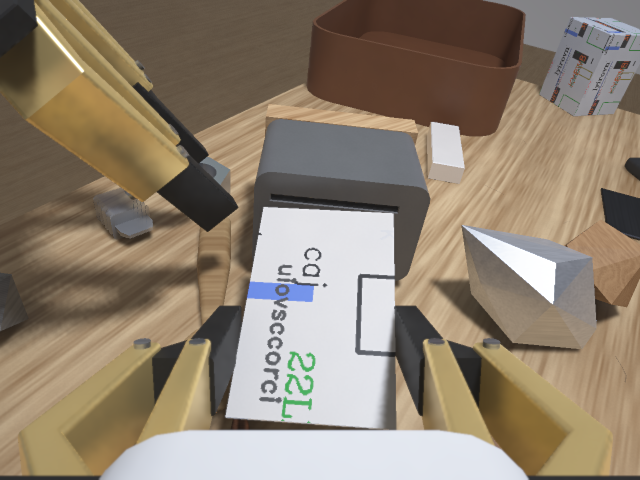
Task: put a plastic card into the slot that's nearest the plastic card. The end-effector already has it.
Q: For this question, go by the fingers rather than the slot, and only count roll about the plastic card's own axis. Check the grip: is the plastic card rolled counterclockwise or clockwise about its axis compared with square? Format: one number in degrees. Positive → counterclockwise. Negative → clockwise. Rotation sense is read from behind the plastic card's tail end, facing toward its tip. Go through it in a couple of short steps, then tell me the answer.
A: Across its tip, its midline runs from [267, 207] to [390, 213]
Square in the fingers, that would run from [266, 206] to [389, 214]
So it's rolled about 1° counterclockwise
=> +1
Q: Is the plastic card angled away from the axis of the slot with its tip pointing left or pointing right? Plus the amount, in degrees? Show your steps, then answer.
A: Tip at [328, 210]
50 mm back along its center line: [318, 320]
If it were straight, that would be at [328, 296]
The difference has a component of 10.2 px left
At about 2.89 px/mm, that's 10.2 / 2.89 = 3.5 mm
Its tail end leans asin(3.5 / 50) = 4° that way, so its tip points right
=> 4 deg right
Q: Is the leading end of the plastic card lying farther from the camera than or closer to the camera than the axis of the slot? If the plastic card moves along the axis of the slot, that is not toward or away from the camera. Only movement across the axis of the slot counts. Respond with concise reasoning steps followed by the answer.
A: Tip at [328, 210], slot at [334, 203]
Gap along the axis ≈ 10.3 mm
Pushed straight in, it lands at [328, 196]
Its miss has a component of 7.0 px closer to the camera
Scale that way ≈ 1.91 px/mm
Offset = 7.0 / 1.91 = 3.7 mm
=> closer
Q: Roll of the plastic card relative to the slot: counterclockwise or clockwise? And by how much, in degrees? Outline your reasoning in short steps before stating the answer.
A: Across its tip, its midline runs from [267, 207] to [390, 213]
Matched to the slot, that would run from [266, 203] to [388, 217]
So it's rolled about 7° counterclockwise
=> 7 deg counterclockwise
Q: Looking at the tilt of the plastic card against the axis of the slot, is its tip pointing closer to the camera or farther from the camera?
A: closer
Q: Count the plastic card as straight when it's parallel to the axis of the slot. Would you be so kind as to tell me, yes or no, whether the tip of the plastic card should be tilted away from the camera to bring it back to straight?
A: Yes
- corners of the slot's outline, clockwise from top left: [270, 194], [398, 207], [397, 212], [270, 200]
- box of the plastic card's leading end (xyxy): [266, 206, 390, 214]
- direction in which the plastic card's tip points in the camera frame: [0.08, -0.82, 0.57]
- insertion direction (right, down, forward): [0.01, -0.62, 0.78]
